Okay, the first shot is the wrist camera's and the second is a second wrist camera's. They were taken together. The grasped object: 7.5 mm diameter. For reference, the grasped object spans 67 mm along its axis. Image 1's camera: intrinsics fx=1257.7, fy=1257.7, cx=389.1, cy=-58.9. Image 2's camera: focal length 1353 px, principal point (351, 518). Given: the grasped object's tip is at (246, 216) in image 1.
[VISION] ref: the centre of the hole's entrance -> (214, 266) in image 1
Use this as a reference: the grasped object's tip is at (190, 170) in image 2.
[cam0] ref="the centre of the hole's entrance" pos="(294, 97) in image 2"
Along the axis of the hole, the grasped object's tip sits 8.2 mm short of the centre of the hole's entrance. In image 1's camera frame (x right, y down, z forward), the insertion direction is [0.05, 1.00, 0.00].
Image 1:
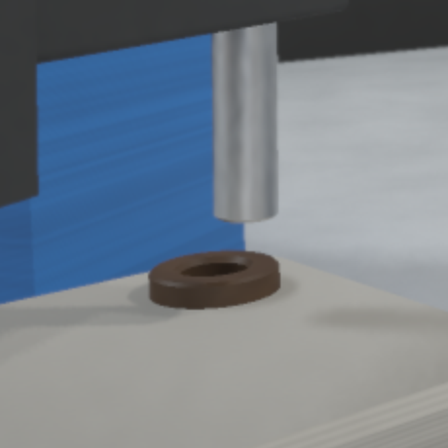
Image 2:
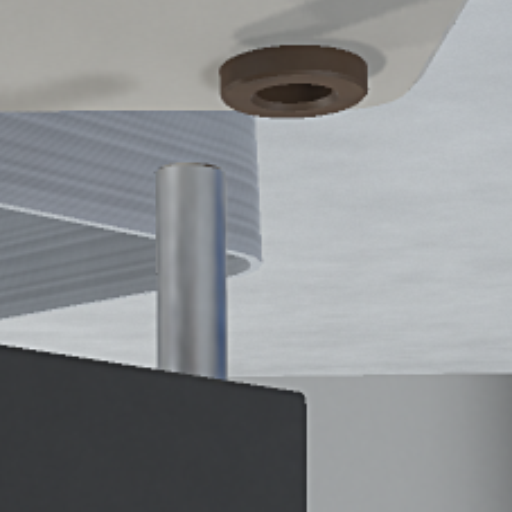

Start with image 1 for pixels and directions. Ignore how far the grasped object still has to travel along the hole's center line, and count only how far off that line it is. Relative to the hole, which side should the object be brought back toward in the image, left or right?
Left
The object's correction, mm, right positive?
-4.0 mm
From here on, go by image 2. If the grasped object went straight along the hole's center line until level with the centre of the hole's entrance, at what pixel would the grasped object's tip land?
(186, 92)
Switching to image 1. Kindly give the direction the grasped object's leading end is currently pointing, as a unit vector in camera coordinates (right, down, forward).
[0.01, 1.00, 0.02]
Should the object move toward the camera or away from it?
away
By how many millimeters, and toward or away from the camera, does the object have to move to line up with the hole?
11.1 mm away from the camera.
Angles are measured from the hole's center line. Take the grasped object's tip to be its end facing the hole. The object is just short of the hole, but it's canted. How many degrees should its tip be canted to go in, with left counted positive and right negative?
-2.1°
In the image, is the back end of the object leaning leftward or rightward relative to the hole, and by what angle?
Rightward, 2.1°
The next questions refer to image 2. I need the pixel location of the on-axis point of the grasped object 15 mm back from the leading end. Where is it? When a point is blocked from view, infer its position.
(192, 312)
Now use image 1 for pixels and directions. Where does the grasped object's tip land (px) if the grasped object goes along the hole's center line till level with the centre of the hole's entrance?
(249, 287)
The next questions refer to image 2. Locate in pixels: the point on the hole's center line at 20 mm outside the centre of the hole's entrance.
(303, 282)
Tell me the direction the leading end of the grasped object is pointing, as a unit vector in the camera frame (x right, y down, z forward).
[-0.01, -1.00, -0.02]
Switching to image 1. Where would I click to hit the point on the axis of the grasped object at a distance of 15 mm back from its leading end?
(244, 85)
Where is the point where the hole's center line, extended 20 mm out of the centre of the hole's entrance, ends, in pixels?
(206, 103)
